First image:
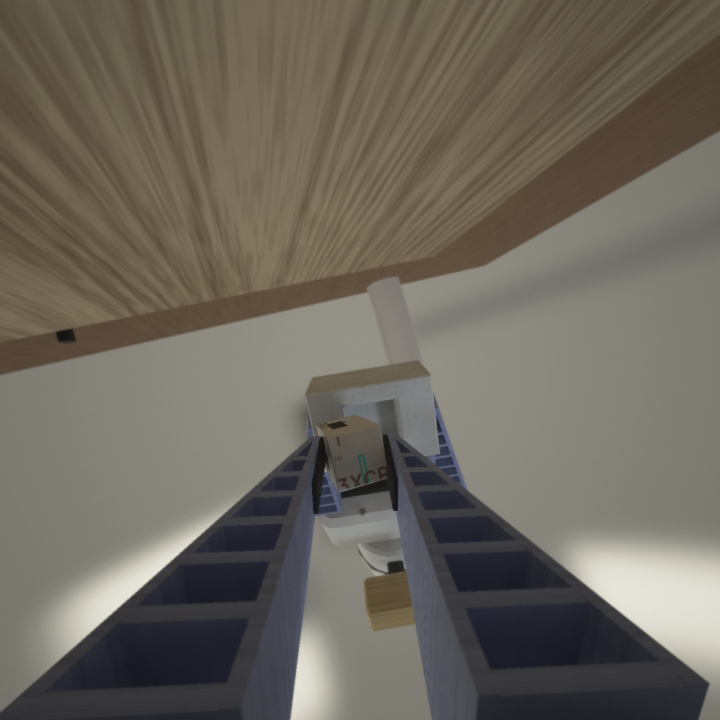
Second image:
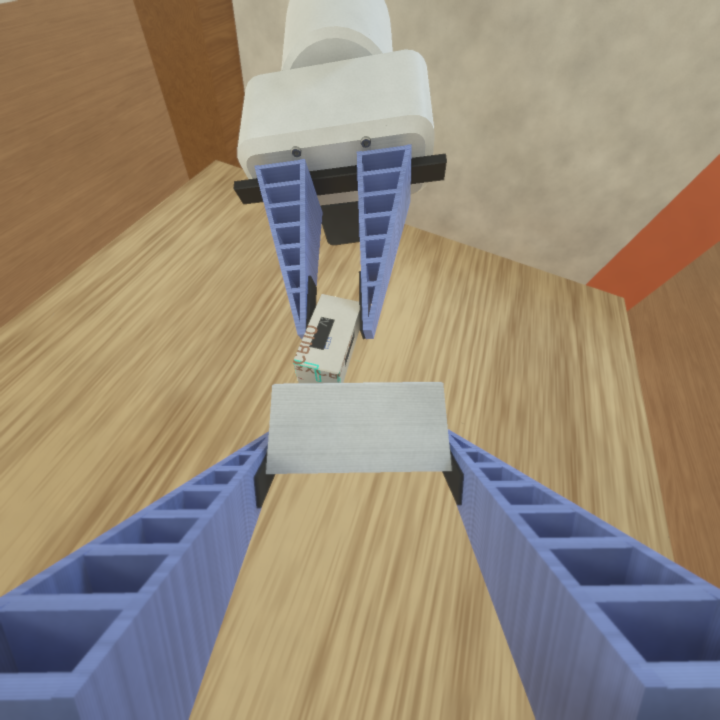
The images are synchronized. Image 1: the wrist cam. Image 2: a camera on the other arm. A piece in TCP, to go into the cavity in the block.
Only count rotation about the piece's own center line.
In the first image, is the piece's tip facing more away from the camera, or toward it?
away

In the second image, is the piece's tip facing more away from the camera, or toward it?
toward

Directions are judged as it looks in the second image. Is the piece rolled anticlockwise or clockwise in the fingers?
clockwise

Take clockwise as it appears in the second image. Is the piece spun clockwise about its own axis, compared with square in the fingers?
yes

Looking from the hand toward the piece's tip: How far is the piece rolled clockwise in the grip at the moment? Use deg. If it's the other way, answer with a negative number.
-10.1
